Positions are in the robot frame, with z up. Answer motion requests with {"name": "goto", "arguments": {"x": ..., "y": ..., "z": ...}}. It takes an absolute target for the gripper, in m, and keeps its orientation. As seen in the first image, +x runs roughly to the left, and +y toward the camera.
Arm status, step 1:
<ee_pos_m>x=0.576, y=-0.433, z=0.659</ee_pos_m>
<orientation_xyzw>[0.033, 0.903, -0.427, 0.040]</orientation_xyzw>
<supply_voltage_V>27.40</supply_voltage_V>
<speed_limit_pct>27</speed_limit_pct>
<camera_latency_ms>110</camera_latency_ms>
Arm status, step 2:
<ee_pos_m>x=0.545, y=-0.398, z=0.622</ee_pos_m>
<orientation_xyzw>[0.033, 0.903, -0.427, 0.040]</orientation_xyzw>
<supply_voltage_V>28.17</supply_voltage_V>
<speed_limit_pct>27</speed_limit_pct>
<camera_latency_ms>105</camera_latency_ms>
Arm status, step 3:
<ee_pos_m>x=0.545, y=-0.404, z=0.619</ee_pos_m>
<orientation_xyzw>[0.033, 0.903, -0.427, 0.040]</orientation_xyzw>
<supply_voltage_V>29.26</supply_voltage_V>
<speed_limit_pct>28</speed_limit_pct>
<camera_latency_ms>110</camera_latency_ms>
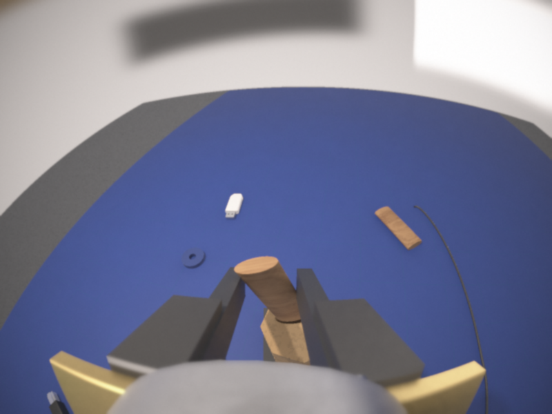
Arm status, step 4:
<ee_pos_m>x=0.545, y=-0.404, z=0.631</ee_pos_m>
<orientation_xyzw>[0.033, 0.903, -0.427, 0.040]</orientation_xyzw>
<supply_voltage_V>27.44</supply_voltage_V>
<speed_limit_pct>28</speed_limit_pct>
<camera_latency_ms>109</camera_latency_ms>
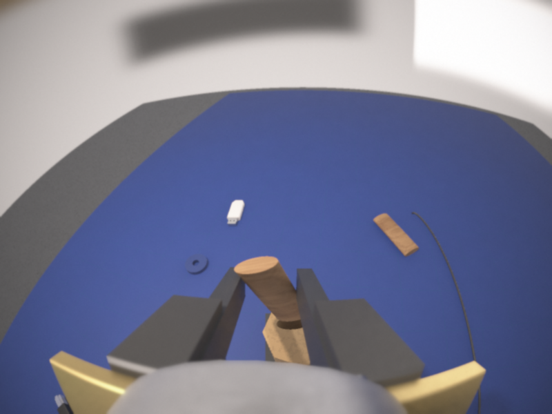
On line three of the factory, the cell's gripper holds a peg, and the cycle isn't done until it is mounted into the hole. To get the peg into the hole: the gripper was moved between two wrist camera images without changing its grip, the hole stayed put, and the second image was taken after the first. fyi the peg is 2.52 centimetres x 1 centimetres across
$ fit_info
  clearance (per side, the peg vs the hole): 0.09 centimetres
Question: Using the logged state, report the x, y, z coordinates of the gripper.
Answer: x=0.545, y=-0.404, z=0.631

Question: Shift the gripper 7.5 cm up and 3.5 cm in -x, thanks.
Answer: {"name": "goto", "arguments": {"x": 0.510, "y": -0.404, "z": 0.706}}
